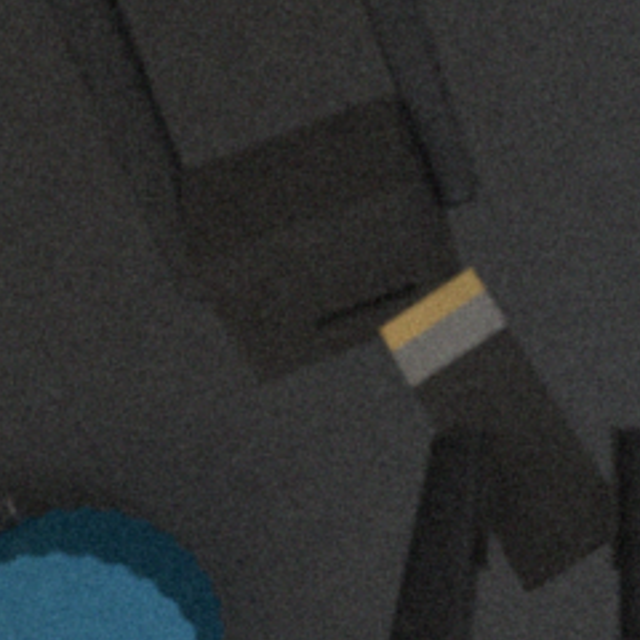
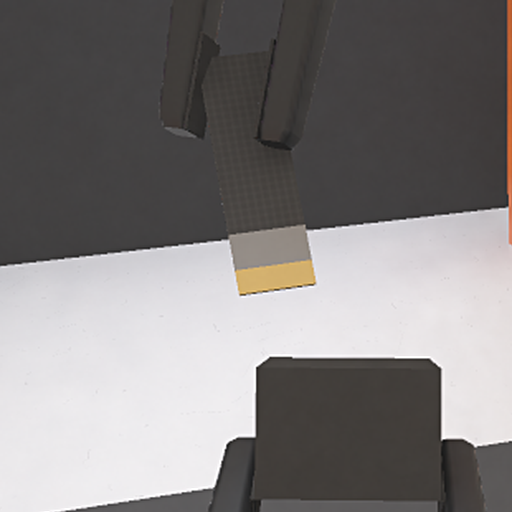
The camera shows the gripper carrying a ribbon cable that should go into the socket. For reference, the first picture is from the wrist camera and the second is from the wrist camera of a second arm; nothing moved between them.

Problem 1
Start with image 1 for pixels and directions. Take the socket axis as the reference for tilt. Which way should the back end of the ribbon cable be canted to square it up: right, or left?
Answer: It should be canted left.
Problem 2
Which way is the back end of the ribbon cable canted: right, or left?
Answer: It's canted right.
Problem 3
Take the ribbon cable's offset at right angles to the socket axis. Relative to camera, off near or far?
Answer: Near
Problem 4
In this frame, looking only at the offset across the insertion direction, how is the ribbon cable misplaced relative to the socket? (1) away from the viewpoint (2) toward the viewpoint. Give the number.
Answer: 2
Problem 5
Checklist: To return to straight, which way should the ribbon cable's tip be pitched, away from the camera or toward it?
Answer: The tip should be pitched 4° away from the camera.
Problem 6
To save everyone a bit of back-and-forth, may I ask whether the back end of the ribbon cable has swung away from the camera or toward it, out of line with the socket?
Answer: Away
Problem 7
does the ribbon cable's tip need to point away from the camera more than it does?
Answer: yes
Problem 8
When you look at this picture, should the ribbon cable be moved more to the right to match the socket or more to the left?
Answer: left
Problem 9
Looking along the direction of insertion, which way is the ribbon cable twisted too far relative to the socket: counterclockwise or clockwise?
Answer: counterclockwise
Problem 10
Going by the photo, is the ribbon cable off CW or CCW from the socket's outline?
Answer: It's off 8° CCW.
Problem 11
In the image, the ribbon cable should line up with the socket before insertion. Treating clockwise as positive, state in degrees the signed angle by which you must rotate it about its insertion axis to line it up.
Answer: +8°
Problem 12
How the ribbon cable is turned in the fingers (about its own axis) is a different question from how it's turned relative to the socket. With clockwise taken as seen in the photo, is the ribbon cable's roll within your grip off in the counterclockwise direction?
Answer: Yes
